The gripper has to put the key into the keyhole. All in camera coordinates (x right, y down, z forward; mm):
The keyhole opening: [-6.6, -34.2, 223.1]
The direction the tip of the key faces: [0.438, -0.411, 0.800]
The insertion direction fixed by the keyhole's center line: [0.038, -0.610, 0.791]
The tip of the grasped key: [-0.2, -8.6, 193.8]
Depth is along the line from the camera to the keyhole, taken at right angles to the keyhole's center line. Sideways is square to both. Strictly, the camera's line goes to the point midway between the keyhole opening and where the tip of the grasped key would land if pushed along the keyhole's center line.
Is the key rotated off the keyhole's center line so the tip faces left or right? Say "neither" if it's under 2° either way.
Right
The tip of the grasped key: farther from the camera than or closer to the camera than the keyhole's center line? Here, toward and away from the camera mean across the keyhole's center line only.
Farther
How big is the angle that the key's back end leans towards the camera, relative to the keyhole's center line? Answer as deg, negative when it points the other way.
8
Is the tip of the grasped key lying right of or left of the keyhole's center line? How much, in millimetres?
8 mm right
